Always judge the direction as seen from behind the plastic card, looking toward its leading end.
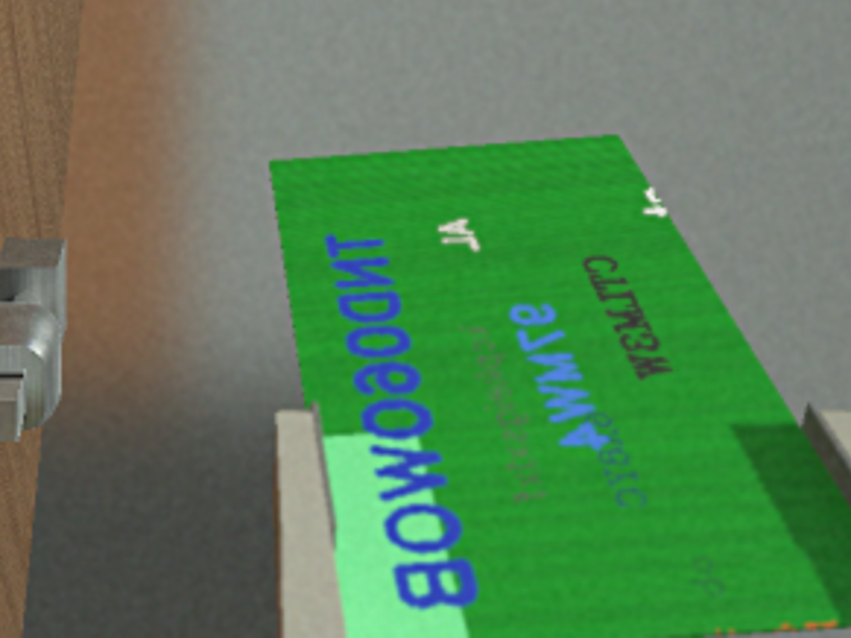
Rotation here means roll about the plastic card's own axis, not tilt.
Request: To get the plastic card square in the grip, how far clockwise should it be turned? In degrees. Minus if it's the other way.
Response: 5
